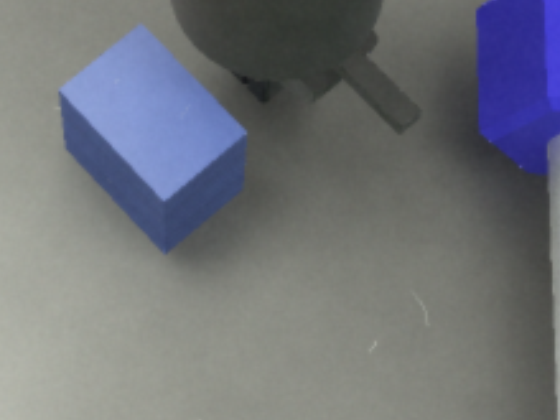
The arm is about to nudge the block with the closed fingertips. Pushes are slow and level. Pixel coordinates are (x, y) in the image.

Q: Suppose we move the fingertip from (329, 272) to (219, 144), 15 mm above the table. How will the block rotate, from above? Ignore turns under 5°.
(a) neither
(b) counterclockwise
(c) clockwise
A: b
